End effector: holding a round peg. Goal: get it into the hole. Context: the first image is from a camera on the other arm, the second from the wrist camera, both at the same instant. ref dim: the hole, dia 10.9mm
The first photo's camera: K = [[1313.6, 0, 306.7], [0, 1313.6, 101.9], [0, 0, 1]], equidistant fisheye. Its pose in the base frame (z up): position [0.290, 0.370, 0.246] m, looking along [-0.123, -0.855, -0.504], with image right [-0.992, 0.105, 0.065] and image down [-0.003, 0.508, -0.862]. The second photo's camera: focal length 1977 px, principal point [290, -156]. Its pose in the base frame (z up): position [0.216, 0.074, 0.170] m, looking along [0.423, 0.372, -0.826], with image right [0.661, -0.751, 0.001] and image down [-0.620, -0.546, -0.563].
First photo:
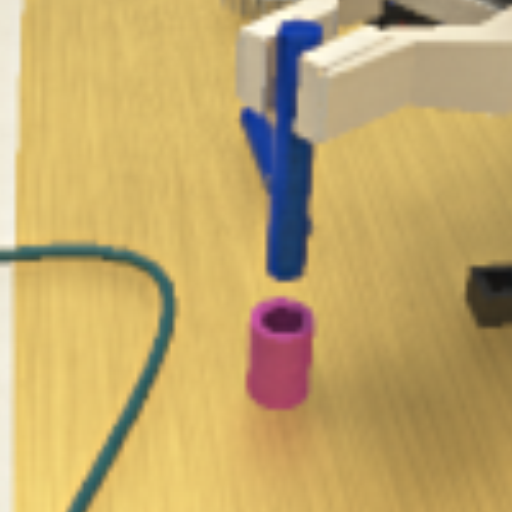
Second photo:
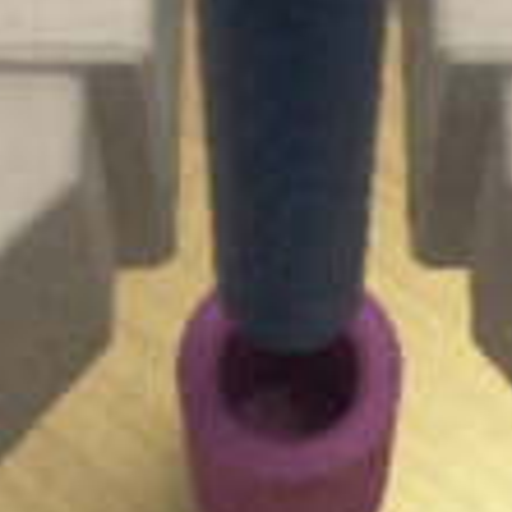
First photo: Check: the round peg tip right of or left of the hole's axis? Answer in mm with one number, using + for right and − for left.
-0.1

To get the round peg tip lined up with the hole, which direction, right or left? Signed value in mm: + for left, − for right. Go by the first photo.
-0.1

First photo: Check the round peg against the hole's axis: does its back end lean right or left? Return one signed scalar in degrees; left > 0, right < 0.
0
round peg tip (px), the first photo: [285, 269]
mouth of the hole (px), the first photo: [282, 318]
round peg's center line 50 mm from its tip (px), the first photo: [296, 99]
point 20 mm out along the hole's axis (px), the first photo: [286, 257]
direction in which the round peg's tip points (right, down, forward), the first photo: [-0.06, 0.86, 0.51]
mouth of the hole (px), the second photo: [289, 365]
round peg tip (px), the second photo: [289, 280]
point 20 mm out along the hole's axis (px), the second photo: [289, 263]
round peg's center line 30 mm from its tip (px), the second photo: [291, 75]
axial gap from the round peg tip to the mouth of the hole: 16.5 mm
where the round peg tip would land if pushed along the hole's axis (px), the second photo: [289, 363]
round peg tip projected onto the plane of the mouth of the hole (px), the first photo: [281, 318]
